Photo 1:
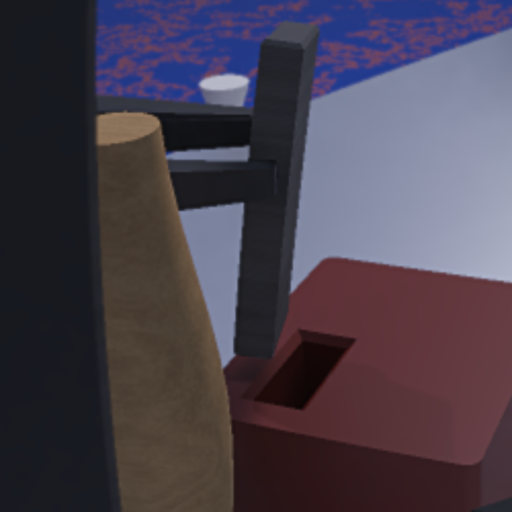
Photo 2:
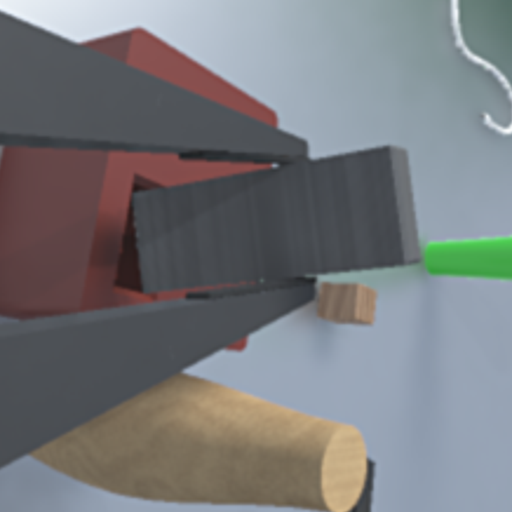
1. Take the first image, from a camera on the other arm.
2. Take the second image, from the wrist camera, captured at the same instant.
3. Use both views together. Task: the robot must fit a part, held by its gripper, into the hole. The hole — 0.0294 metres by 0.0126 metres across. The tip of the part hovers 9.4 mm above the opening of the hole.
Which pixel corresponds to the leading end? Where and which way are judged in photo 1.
(261, 335)
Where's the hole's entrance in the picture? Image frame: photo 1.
(300, 367)
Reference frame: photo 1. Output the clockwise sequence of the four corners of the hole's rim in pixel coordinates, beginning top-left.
(301, 333), (347, 341), (299, 404), (250, 394)
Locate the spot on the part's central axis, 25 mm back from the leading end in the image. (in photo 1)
(269, 236)
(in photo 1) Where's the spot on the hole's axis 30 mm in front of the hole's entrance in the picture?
(291, 255)
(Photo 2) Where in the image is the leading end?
(146, 243)
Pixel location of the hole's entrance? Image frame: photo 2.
(145, 238)
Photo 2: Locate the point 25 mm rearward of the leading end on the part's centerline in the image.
(226, 231)
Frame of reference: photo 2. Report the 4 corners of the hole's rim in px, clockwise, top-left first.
(137, 181), (169, 194), (152, 295), (119, 286)
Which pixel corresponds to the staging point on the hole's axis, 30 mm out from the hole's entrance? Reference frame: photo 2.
(227, 236)
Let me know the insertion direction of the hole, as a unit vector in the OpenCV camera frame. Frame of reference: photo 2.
[-0.79, 0.03, 0.61]
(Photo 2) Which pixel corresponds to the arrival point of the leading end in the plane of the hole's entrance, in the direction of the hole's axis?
(121, 243)
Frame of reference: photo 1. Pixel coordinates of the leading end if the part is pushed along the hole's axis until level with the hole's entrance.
(265, 368)
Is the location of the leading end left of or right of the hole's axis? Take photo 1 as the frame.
left
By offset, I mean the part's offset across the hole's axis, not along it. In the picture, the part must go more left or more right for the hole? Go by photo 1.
More right
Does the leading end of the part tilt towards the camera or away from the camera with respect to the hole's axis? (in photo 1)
towards
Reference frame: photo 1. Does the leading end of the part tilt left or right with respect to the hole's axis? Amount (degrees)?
9 degrees left
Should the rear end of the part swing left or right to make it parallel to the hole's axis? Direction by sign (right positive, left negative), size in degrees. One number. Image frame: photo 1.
-9
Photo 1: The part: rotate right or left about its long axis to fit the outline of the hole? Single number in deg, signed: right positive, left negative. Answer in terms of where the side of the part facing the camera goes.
-17
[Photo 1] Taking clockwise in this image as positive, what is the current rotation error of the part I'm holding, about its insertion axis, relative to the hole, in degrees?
-17°
